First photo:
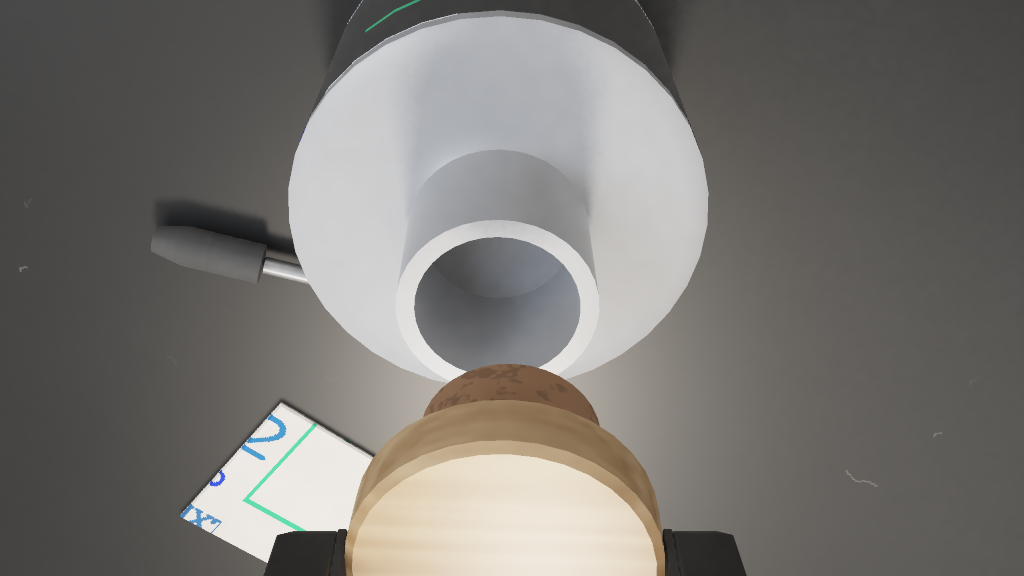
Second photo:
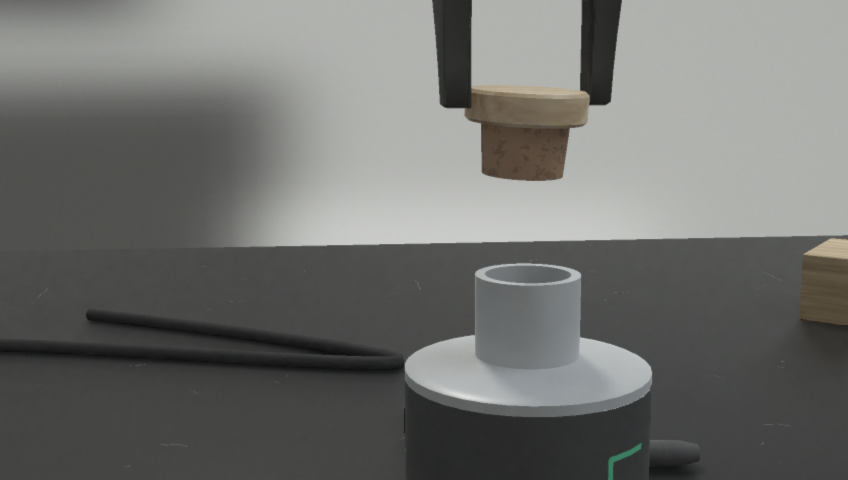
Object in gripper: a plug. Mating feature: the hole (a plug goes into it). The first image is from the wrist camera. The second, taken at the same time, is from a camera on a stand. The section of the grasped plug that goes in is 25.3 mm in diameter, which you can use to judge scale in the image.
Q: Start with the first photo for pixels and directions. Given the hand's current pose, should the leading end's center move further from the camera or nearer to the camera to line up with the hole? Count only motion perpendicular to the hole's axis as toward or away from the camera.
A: Nearer
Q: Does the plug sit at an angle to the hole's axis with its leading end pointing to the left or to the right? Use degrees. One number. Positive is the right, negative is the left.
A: 2
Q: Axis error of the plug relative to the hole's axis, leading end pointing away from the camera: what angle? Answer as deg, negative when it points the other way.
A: 3
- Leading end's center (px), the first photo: (510, 440)
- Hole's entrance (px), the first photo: (497, 309)
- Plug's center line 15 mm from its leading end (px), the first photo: (506, 517)
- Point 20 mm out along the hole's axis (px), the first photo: (496, 389)
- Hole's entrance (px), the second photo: (527, 274)
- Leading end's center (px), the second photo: (522, 174)
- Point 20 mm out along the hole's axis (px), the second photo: (528, 207)
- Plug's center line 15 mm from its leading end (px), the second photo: (525, 122)
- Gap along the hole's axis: 30 mm
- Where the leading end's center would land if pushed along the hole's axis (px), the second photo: (521, 273)
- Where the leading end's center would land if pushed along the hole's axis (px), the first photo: (509, 314)
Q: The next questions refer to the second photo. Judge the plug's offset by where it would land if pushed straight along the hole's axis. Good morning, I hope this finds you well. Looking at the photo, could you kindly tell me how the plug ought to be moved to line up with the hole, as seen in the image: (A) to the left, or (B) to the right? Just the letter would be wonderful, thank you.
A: B
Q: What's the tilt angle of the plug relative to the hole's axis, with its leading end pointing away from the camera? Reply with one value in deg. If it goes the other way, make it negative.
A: 2
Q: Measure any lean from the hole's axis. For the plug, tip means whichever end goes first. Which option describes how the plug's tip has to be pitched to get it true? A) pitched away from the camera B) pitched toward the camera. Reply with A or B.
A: B
